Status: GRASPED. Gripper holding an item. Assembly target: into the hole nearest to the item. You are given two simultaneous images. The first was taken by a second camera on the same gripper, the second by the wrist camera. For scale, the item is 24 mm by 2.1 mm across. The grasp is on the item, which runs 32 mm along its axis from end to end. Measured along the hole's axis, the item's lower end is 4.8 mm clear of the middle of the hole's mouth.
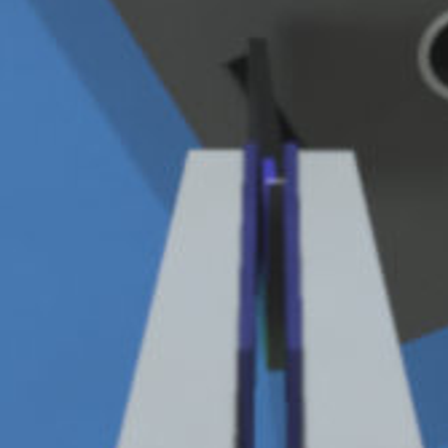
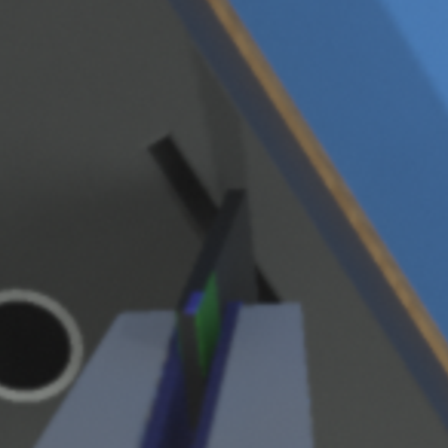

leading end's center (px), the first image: (256,125)
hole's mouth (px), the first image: (282,139)
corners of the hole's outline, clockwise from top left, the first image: (225,67), (246,57), (336,207), (315,216)
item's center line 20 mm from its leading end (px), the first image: (268,216)
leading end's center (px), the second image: (248,291)
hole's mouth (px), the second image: (218,235)
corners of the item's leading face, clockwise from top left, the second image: (227,188), (247,187), (267,390), (248,390)
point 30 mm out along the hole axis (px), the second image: (186,342)
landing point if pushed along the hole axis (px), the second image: (251,275)
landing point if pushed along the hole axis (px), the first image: (256,105)
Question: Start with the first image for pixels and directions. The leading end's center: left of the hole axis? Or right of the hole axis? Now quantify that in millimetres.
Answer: 3 mm left
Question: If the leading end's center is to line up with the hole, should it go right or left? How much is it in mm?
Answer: 3 mm right
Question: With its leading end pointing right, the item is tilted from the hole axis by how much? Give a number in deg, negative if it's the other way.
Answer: -3
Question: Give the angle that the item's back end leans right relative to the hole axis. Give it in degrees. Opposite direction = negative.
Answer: 3
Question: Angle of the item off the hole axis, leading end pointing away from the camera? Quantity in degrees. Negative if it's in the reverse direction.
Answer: 1
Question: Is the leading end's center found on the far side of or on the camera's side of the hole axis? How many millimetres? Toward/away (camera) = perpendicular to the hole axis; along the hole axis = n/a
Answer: 5 mm to the camera's side
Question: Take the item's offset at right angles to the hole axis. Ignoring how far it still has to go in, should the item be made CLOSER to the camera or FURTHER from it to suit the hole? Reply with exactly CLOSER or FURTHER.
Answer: FURTHER
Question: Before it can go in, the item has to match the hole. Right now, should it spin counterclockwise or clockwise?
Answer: counterclockwise
